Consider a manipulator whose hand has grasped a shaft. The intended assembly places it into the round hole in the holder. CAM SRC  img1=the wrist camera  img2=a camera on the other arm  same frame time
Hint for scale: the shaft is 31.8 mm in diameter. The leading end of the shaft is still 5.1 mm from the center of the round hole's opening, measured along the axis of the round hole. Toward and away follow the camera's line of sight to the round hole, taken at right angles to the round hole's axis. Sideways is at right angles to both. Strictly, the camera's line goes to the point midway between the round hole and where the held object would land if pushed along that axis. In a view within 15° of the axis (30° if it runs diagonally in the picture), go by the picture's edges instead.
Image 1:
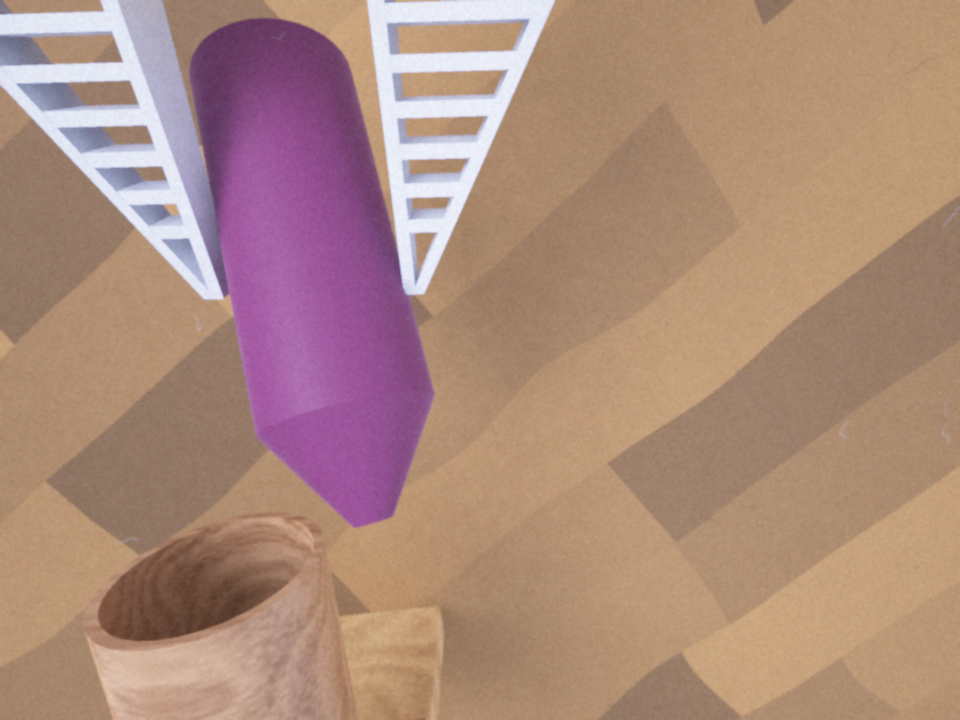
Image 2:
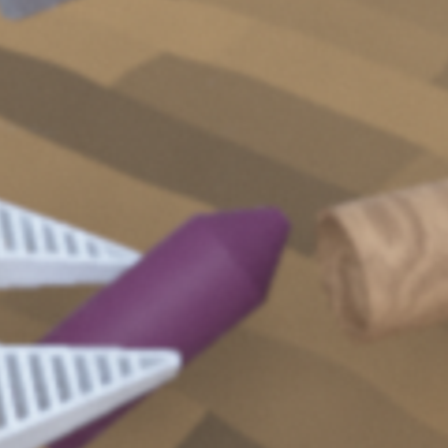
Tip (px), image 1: (373, 521)
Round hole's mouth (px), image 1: (214, 567)
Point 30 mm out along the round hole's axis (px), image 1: (174, 405)
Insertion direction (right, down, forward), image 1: [0.10, 0.97, 0.22]
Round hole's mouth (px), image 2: (342, 277)
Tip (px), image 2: (284, 216)
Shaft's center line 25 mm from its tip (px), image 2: (213, 271)
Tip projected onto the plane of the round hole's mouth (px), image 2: (301, 211)
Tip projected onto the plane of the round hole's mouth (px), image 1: (378, 547)
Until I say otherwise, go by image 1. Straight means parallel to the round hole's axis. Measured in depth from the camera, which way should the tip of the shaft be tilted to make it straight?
Away from the camera
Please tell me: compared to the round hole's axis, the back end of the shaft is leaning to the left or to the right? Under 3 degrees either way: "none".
none
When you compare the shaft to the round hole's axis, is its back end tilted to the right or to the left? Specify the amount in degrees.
1 degree right
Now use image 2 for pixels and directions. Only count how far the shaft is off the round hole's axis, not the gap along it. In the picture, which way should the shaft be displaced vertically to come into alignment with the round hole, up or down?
Down
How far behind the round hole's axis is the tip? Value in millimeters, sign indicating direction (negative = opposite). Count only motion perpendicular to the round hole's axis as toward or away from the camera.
20.6
